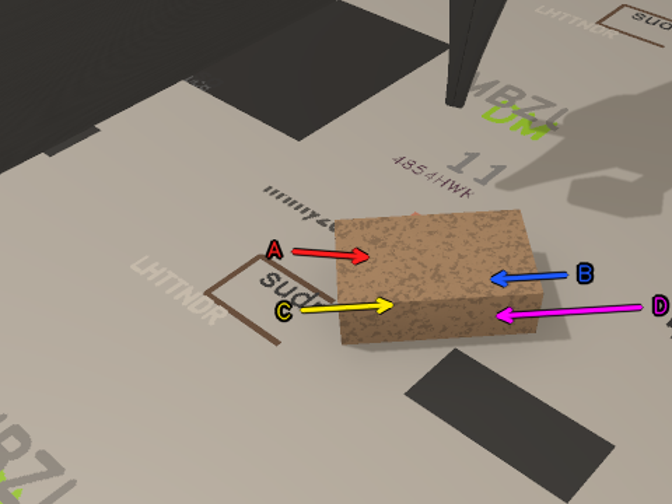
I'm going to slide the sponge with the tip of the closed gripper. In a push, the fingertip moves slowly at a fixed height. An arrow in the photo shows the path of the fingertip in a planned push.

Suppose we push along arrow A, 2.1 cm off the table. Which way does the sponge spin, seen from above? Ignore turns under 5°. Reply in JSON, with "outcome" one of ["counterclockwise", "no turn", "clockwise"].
{"outcome": "no turn"}
